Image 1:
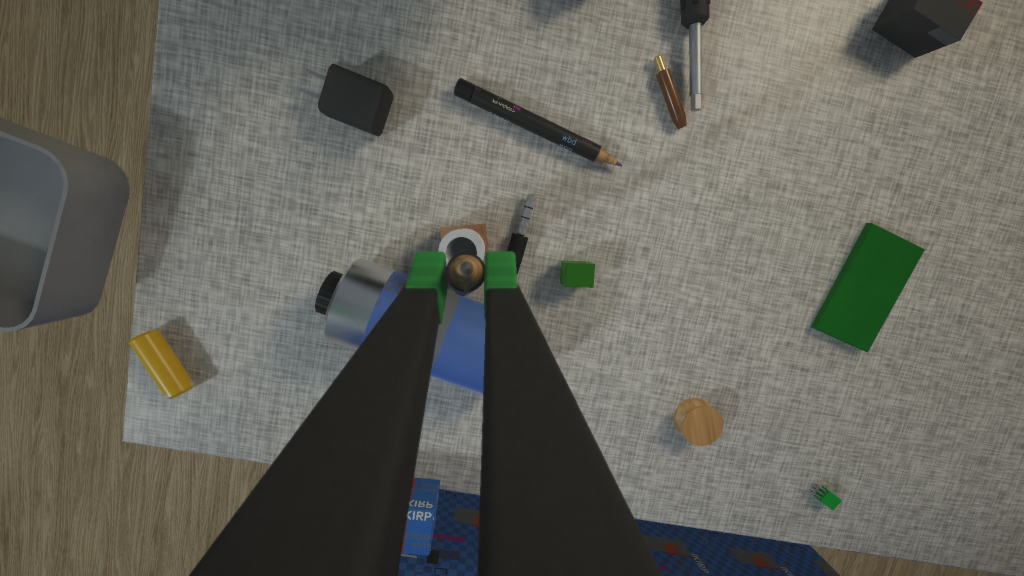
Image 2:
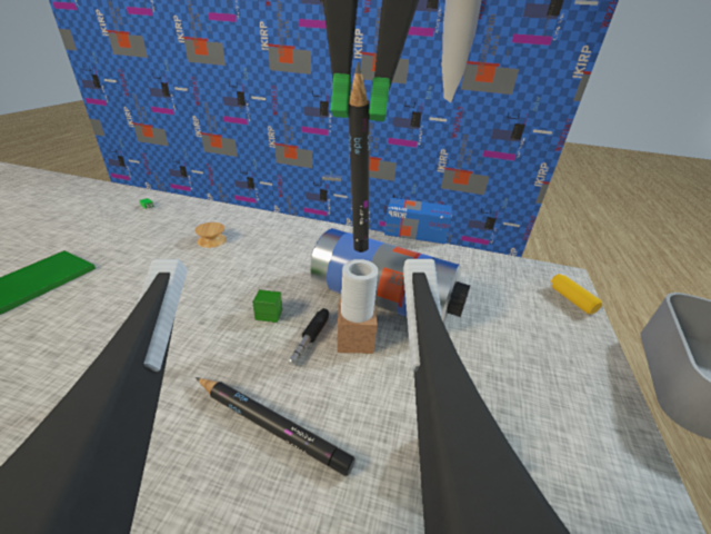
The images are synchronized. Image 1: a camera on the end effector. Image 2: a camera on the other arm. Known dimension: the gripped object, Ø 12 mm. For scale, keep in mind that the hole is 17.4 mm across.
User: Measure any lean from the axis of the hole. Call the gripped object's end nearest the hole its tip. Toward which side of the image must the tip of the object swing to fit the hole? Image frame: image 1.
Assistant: Right
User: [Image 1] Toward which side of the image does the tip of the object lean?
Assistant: Left
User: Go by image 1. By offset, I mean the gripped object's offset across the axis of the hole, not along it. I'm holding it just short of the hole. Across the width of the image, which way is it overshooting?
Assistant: To the right.
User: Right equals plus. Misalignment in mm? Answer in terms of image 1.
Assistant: 1.0 mm
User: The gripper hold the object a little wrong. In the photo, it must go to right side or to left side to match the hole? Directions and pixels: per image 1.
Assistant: Left side
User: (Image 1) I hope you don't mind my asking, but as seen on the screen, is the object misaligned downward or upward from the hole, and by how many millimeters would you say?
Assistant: Downward, 17.5 mm
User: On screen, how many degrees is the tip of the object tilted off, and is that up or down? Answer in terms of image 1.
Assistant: 10.2°, down
